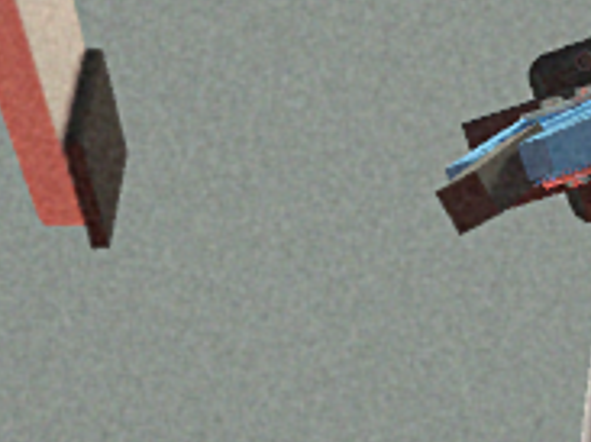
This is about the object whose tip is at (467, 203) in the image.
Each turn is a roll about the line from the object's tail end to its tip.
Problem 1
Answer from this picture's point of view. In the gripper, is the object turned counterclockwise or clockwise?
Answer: counterclockwise
